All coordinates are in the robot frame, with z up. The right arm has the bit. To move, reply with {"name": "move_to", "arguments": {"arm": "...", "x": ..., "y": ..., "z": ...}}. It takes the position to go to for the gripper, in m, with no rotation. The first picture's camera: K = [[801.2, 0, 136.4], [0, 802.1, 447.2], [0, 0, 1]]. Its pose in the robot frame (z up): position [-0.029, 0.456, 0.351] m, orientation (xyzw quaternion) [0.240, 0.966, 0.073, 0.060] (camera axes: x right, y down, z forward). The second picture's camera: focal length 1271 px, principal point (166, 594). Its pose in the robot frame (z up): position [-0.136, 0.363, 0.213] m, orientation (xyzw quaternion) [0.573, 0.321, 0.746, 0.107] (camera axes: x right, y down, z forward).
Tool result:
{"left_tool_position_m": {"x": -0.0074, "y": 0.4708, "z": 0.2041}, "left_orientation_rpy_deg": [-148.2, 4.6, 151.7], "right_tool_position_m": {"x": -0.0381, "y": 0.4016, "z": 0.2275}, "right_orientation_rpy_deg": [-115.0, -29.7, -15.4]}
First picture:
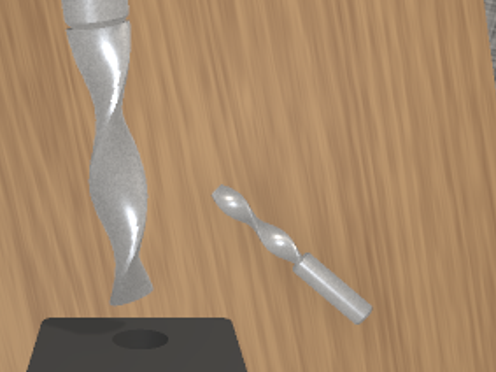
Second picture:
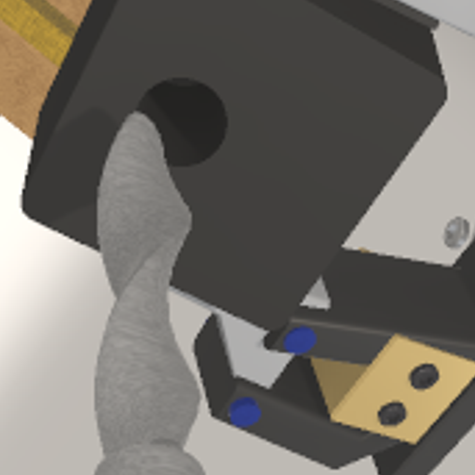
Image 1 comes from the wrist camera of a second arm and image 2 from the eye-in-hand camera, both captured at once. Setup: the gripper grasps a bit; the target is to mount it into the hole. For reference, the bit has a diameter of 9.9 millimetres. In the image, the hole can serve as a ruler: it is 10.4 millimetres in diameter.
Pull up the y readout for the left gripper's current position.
0.4708 m
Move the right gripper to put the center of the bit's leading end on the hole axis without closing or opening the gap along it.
{"name": "move_to", "arguments": {"arm": "right", "x": -0.0392, "y": 0.4035, "z": 0.2307}}
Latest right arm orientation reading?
[-115.0, -29.7, -15.4]
